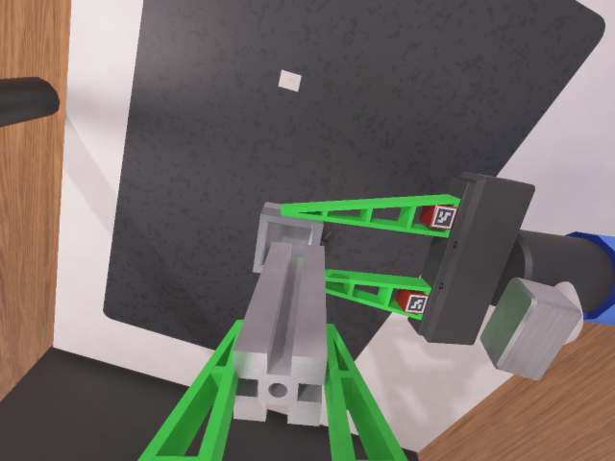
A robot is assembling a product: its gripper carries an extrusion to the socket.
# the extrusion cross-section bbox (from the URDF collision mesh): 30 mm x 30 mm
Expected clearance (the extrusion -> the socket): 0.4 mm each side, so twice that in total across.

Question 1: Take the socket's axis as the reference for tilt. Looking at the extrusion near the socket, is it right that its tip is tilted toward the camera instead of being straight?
Yes

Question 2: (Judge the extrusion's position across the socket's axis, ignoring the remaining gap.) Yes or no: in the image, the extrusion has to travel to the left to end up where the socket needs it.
Yes

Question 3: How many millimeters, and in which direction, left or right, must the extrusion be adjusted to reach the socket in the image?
6 mm, left

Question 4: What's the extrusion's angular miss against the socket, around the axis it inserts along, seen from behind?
6 degrees counterclockwise

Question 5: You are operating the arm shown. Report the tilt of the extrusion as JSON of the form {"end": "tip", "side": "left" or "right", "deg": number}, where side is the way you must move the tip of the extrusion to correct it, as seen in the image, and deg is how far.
{"end": "tip", "side": "left", "deg": 4}
